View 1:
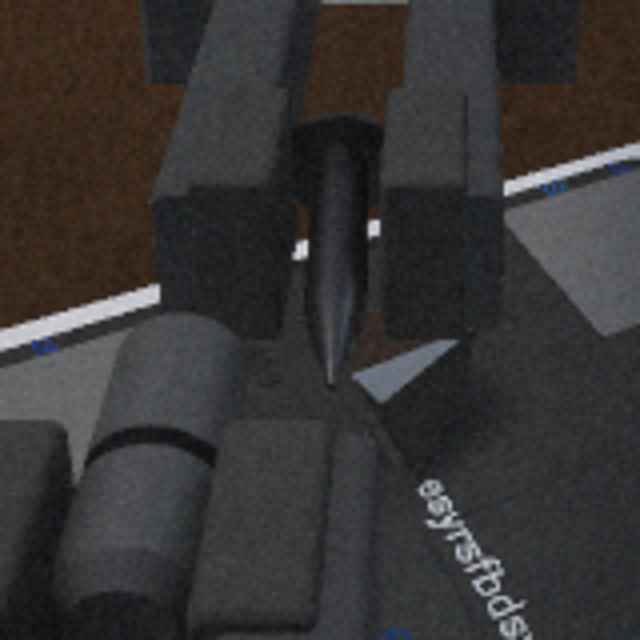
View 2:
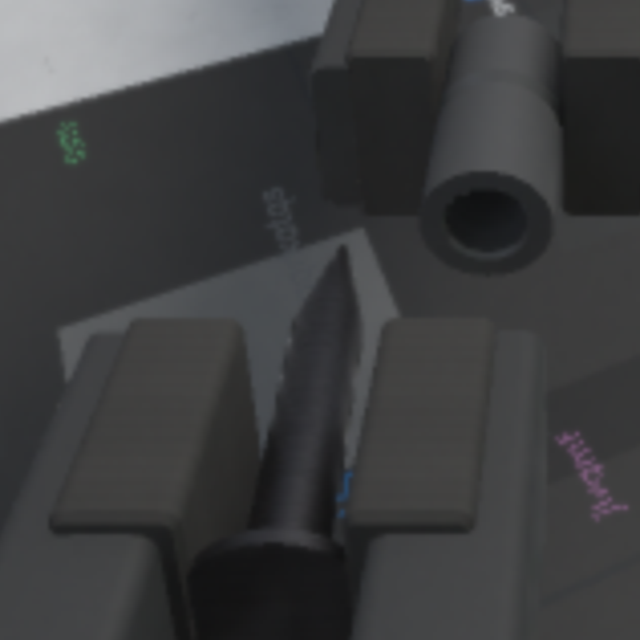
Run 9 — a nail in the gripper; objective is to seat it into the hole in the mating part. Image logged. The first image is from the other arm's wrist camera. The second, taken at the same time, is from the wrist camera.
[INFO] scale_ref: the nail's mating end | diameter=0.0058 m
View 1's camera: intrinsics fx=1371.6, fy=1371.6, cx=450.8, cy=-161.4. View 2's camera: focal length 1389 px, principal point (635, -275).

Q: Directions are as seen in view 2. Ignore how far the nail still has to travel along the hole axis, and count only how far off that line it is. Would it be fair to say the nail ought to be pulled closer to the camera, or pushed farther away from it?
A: pulled
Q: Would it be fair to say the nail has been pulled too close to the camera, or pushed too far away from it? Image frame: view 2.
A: pushed
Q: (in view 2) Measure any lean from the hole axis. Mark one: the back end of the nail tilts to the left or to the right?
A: right
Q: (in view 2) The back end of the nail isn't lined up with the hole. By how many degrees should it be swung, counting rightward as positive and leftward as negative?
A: -3°
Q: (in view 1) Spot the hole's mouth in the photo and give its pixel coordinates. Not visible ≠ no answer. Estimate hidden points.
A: (184, 366)
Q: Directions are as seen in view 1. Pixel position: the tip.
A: (331, 387)
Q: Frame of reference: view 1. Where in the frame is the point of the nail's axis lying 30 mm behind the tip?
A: (340, 169)
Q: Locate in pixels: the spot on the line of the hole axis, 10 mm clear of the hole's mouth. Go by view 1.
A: (204, 284)
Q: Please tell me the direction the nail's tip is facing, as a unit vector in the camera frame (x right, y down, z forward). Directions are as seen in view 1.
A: [0.05, 0.39, -0.92]
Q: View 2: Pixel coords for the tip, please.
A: (343, 248)
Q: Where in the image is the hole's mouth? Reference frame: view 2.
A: (486, 224)
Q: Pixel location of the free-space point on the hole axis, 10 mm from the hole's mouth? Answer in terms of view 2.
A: (474, 317)
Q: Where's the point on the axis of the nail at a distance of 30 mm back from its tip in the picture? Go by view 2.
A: (279, 589)
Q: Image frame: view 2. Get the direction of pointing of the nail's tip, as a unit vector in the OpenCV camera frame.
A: [-0.05, -0.39, 0.92]
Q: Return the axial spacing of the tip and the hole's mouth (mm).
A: 0.2 mm
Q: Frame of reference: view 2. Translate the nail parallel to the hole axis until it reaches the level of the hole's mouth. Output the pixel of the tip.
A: (343, 247)
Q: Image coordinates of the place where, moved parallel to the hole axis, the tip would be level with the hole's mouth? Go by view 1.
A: (331, 388)
